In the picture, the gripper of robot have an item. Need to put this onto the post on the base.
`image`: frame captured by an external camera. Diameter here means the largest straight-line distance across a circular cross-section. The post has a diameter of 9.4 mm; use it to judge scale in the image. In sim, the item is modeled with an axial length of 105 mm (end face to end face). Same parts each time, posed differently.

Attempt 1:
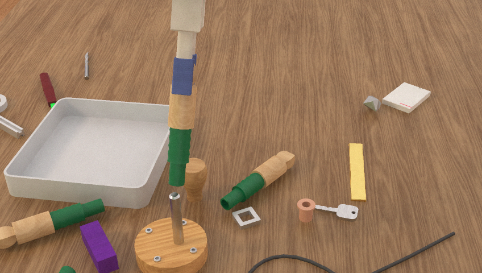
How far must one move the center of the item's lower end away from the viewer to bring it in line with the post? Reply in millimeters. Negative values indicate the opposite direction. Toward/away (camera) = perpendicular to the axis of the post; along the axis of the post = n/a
-4.4

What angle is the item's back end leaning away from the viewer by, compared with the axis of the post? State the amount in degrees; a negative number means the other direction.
20
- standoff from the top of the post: 7.7 mm

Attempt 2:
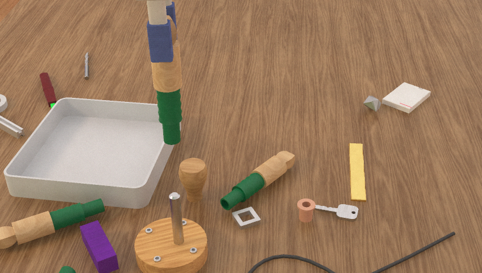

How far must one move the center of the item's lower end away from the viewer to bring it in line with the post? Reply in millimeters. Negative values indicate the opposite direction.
-0.7

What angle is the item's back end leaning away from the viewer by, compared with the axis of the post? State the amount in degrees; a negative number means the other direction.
0
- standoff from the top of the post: 55.5 mm

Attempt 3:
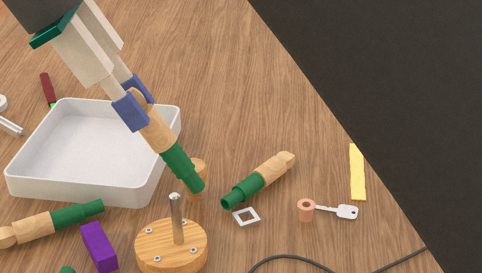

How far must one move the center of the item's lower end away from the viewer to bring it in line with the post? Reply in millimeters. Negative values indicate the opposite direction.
2.7

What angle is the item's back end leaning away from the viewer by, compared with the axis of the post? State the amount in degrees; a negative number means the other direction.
8
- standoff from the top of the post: 6.0 mm

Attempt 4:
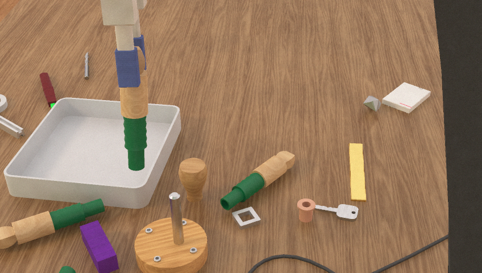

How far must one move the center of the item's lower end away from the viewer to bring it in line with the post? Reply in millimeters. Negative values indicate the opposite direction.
-12.8

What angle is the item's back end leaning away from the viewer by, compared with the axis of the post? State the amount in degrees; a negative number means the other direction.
6
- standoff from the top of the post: 24.5 mm

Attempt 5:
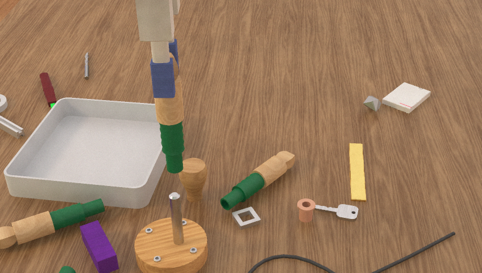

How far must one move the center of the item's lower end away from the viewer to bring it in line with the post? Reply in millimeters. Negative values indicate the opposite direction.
-3.7

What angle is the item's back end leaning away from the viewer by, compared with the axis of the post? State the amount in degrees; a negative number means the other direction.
0
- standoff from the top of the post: 24.5 mm

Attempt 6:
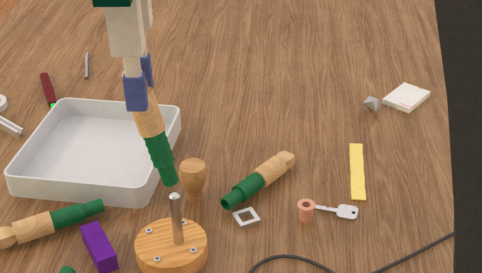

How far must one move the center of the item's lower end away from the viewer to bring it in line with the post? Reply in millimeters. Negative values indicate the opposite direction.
-0.3

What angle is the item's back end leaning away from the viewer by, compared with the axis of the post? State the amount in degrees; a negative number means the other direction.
7
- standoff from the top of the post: 13.4 mm

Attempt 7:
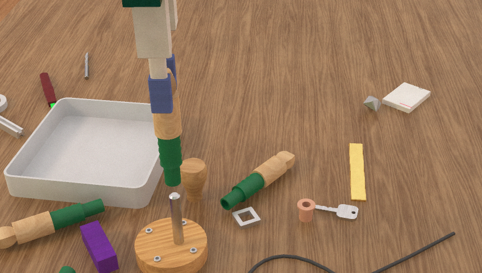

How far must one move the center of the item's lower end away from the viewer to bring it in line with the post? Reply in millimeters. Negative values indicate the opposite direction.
0.0

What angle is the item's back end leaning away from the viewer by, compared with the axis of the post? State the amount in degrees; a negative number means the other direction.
0
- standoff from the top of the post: 13.8 mm

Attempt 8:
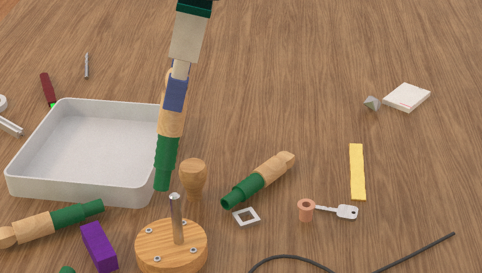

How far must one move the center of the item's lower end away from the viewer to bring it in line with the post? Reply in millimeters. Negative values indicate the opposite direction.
-6.0

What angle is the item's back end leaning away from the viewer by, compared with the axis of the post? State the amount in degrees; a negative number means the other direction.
15
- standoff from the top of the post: 3.4 mm
